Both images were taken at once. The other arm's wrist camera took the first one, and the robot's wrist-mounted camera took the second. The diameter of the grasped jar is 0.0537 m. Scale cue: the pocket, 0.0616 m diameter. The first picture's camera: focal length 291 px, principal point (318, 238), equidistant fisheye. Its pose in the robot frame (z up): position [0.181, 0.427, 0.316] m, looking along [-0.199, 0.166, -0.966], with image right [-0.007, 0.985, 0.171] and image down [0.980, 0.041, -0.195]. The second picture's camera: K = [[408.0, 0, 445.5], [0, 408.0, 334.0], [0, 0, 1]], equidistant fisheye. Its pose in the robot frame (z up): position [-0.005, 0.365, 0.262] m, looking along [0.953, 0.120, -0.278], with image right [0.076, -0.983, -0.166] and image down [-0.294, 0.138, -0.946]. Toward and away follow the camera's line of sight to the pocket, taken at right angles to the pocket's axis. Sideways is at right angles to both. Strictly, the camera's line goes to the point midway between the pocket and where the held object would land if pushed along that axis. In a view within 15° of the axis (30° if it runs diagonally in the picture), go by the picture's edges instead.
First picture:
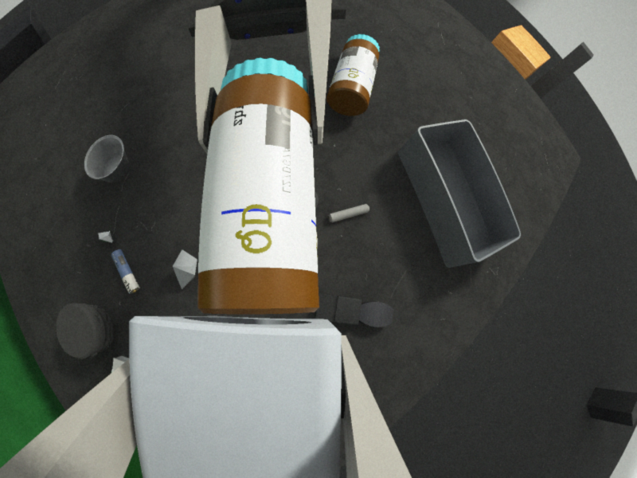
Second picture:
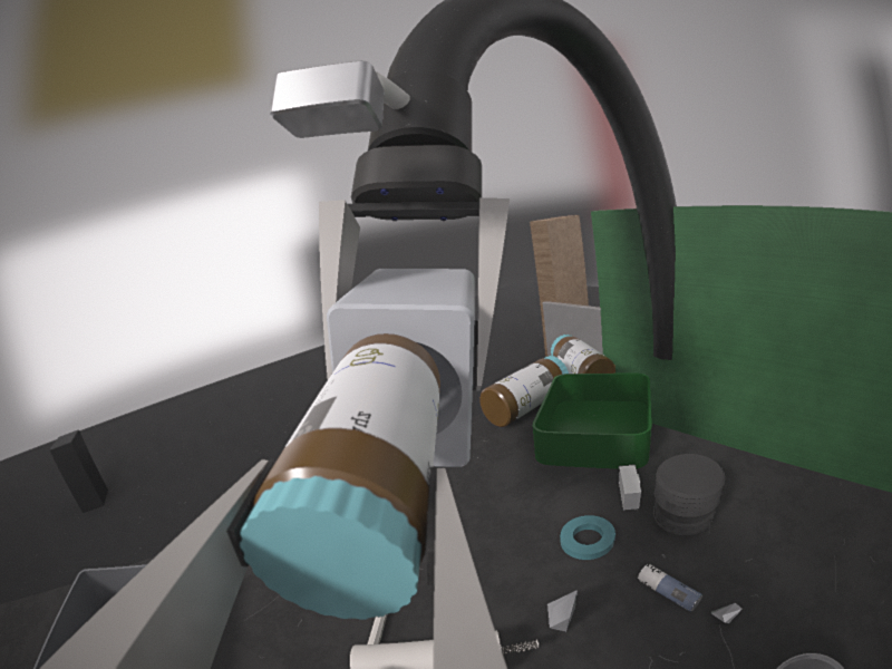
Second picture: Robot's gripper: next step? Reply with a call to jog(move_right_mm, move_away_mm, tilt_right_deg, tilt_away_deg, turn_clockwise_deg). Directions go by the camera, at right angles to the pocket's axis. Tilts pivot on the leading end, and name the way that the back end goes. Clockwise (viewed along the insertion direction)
jog(10.3, 6.0, -2, 1, 0)
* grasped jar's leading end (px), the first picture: (258, 313)
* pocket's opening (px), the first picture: (247, 320)
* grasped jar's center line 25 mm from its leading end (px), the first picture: (257, 257)
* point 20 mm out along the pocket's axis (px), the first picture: (248, 279)
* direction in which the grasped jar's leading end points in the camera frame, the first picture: [0.04, 0.97, -0.23]
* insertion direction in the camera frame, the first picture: [0.00, 0.97, -0.24]
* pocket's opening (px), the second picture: (405, 393)
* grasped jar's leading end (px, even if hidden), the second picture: (389, 380)
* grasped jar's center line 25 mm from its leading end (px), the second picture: (381, 403)
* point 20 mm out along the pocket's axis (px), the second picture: (399, 411)
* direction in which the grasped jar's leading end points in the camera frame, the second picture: [0.03, -0.33, 0.94]
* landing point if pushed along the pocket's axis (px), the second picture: (391, 377)
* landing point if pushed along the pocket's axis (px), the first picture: (258, 322)
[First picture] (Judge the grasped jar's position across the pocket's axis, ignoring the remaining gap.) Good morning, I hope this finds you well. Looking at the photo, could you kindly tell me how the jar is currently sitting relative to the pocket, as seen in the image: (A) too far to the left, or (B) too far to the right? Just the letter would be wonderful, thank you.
B
